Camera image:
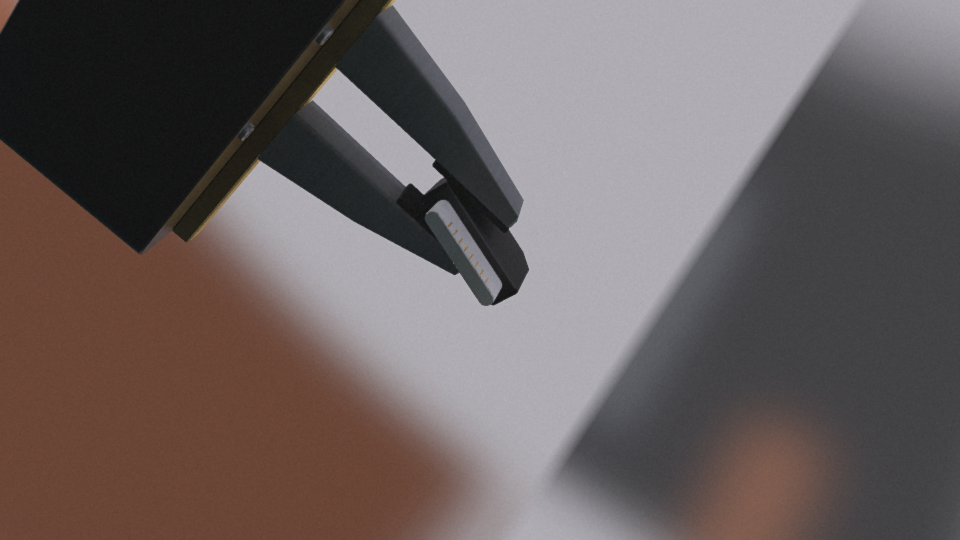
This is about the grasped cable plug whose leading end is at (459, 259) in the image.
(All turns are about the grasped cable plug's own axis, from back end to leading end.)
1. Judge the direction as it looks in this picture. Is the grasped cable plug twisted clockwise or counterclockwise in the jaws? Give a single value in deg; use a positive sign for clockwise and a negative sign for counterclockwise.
+12
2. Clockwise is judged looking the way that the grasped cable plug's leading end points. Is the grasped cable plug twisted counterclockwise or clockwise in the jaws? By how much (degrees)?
12° counterclockwise
